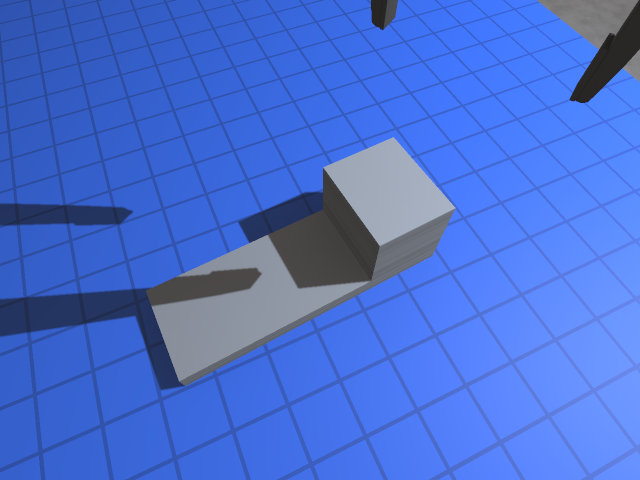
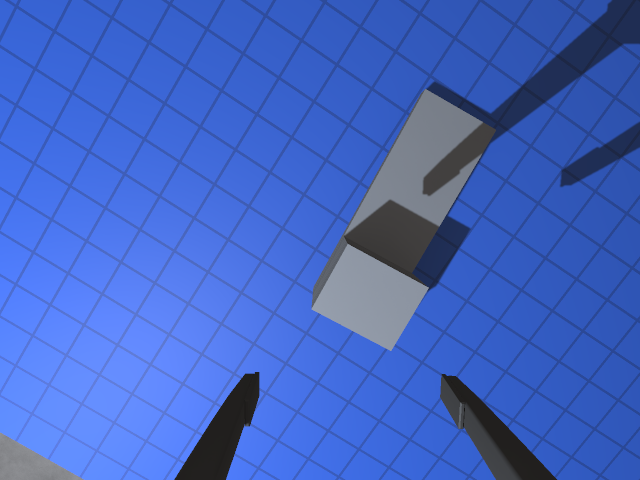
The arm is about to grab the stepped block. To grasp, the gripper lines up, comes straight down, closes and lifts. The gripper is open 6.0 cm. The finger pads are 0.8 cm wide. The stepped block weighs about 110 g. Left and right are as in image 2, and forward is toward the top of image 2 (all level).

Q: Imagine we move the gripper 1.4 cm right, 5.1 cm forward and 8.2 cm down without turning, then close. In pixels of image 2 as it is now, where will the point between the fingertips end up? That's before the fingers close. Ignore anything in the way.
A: (364, 216)

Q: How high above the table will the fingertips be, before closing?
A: 2.8 cm

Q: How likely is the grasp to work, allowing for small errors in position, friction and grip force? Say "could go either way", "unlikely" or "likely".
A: unlikely

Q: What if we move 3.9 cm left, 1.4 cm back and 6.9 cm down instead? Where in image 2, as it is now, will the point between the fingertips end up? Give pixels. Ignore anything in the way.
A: (266, 339)

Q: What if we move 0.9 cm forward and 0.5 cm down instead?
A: (349, 350)

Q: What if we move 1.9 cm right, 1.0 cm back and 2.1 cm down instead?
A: (392, 379)

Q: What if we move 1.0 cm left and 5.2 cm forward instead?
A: (319, 230)

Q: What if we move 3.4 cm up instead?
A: (361, 462)

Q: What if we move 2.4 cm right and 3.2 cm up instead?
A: (459, 456)
